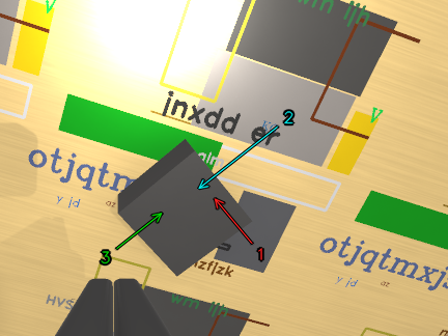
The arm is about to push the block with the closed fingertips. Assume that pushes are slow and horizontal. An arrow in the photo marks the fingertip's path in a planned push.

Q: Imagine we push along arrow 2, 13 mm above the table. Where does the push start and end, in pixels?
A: From [277, 126] to [199, 188]

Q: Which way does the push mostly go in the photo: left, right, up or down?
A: left

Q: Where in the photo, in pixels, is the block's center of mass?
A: [181, 207]

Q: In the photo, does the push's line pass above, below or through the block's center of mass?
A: Through it

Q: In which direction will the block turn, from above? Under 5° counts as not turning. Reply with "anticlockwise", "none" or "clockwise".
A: none
